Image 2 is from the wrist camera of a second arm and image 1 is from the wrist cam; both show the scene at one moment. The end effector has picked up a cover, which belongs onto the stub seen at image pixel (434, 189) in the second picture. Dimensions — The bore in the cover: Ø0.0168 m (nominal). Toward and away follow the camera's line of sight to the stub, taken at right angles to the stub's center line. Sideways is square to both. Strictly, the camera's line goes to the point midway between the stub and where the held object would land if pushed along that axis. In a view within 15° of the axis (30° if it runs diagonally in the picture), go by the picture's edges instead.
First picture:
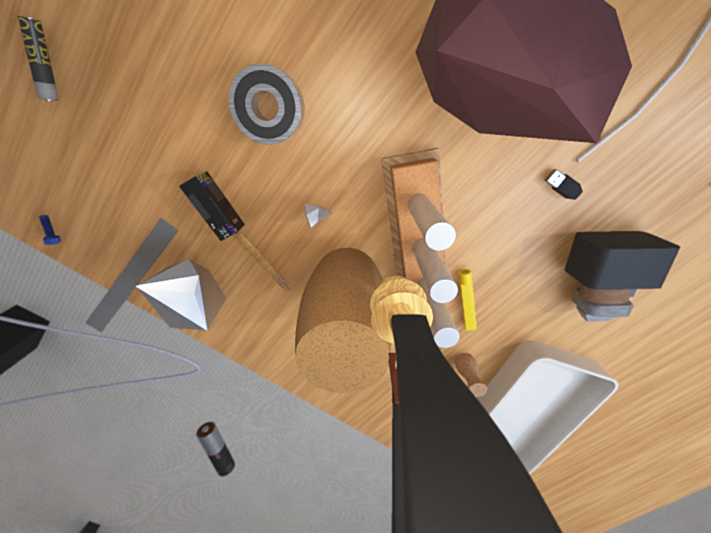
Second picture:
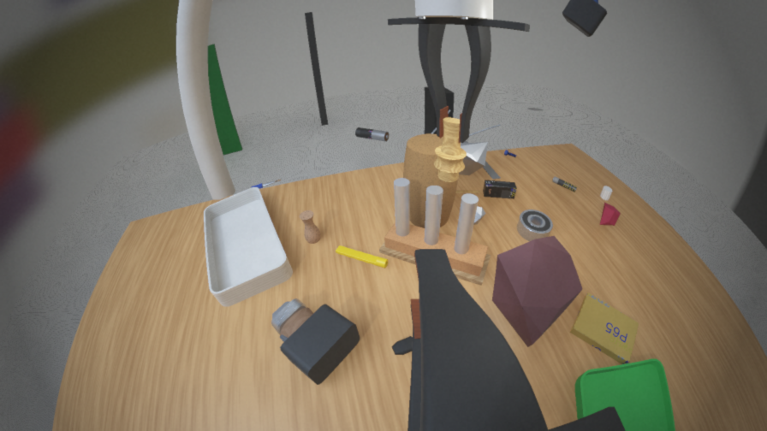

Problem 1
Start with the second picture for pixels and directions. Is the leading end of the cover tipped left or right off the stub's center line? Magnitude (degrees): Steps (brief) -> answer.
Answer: Leading end at (448, 176)
50 mm back along its center line: (452, 130)
If it were straight, that would be at (451, 130)
The difference has a component of 1.5 px right
At about 1.1 px/mm, that's 1.5 / 1.1 = 1.4 mm
Its back end leans asin(1.4 / 50) = 2° that way, so its leading end points left
=> 2° left
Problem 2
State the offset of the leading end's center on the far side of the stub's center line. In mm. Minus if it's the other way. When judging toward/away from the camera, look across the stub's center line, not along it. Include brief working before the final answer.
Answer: The second picture: leading end at (448, 176), stub at (434, 189)
The first picture: leading end at (395, 291), stub at (443, 291)
Let g be the gap along the axis, d the offset away from the second picture's camera, and s the offset to the right in the second picture
s ≈ 12.0 mm
In the second picture it looks 14.3 mm out along the axis: 0.83 g + 0.56 d - 0.02 s = 14.3
In the first picture it looks -24.4 mm across the axis (right is positive): -1.0 d + 0.05 s = -24.4
Solving: g = 0.7 mm, d = 25.0 mm
=> 25.0
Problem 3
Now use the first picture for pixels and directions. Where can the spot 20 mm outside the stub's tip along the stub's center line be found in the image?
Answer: (453, 311)
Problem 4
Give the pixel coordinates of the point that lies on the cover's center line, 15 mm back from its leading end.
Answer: (398, 305)
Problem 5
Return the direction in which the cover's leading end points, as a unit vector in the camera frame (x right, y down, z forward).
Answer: [0.00, -0.42, 0.91]
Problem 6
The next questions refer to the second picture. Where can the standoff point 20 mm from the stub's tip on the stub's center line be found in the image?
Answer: (435, 171)
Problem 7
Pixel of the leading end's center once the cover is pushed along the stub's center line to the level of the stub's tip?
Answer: (448, 176)
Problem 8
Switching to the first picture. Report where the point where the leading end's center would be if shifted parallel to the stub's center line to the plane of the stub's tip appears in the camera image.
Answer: (395, 291)
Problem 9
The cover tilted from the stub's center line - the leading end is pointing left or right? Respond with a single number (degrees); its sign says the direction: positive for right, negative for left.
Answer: 0
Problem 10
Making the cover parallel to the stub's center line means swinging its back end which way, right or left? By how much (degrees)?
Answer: 0°
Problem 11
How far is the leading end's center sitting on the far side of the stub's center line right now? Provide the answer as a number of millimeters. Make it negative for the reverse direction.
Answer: -10.3
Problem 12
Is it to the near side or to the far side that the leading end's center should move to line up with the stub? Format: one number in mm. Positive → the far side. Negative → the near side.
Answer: 10.3
